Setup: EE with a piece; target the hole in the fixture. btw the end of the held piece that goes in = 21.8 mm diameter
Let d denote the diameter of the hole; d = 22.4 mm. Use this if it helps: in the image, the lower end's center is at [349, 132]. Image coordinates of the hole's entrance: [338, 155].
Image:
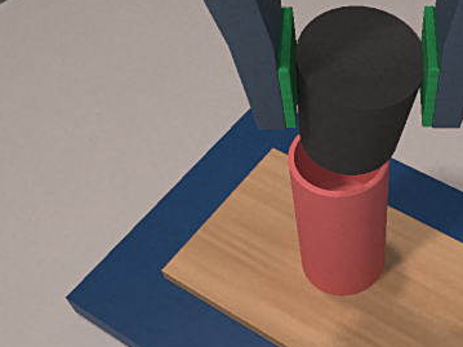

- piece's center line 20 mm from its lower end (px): [359, 70]
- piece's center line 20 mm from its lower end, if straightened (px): [347, 59]

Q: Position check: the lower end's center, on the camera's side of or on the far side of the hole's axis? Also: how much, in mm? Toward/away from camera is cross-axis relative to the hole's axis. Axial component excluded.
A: camera's side, 16.4 mm
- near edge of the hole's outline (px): [339, 191]
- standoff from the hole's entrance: 27.1 mm

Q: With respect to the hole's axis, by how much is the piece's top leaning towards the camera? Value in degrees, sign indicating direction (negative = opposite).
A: 8
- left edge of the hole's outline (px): [293, 156]
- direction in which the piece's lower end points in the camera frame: [-0.11, 0.47, 0.87]

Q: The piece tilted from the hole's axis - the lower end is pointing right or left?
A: left
